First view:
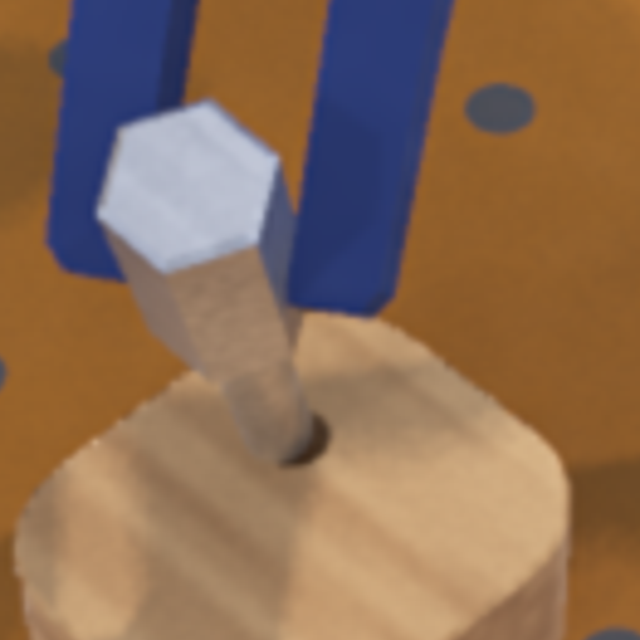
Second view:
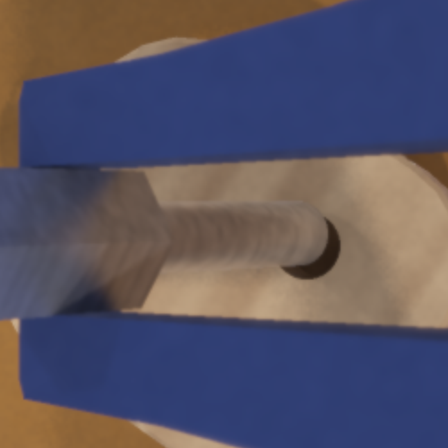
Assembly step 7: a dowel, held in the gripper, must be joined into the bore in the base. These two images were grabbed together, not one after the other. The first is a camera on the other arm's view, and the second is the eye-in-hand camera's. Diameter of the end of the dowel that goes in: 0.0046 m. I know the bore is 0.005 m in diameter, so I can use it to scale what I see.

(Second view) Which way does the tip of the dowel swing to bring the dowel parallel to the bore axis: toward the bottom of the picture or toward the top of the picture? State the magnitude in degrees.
1° down

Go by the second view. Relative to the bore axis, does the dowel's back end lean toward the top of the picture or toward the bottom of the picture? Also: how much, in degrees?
1° down

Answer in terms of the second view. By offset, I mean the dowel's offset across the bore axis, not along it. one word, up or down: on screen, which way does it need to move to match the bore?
down

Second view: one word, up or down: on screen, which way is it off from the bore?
up
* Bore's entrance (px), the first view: (292, 437)
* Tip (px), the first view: (277, 428)
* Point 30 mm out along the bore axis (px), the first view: (269, 98)
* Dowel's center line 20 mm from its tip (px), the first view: (238, 322)
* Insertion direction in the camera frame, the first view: [0.04, 0.58, 0.82]
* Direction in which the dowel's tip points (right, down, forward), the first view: [0.10, 0.23, 0.97]
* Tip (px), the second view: (300, 233)
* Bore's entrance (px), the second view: (306, 245)
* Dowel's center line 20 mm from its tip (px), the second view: (138, 237)
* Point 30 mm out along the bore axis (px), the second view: (228, 246)
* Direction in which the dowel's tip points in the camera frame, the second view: [0.60, -0.02, 0.80]
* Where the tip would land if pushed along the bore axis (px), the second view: (302, 233)
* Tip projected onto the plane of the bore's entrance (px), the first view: (278, 438)

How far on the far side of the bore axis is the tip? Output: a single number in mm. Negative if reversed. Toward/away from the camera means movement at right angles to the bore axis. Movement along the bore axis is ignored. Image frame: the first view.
-0.1

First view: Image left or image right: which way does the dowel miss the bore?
Image left

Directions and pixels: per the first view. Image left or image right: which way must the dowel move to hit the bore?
Image right
